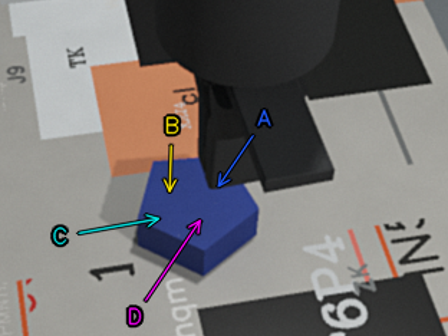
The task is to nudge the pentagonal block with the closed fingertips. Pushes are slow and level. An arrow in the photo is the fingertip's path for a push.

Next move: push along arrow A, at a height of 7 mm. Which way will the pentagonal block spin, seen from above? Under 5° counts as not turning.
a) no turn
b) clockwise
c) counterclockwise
a
